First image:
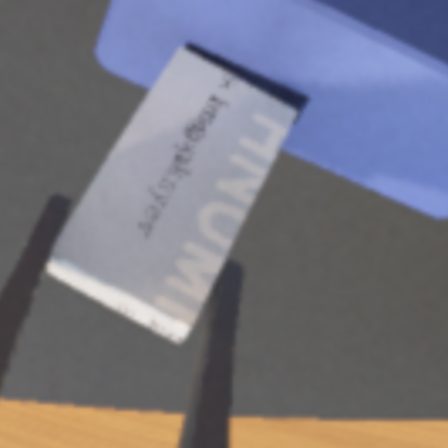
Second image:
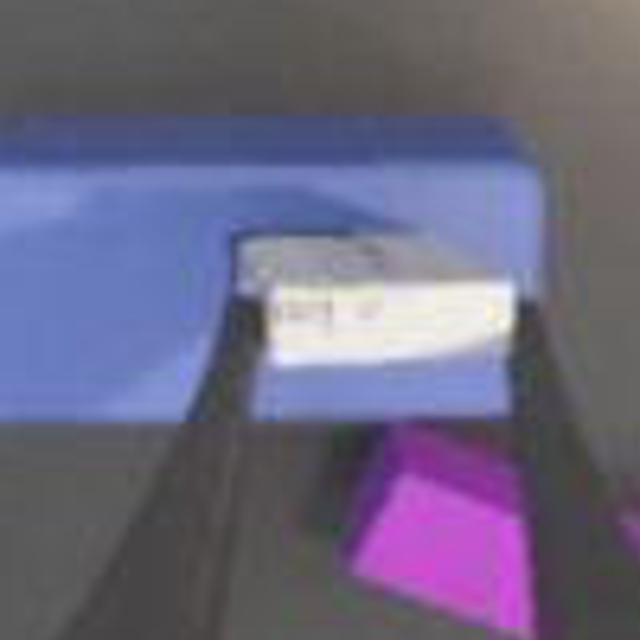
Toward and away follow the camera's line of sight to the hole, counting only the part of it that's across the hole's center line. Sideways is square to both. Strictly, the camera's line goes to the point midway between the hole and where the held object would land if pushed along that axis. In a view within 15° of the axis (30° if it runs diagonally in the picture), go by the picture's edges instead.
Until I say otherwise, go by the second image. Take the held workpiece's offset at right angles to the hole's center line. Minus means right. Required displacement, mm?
1.2 mm
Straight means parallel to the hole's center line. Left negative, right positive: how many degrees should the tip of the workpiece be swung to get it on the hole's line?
7°
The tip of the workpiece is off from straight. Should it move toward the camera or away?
toward
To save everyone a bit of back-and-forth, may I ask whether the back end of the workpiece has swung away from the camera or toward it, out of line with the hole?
Toward
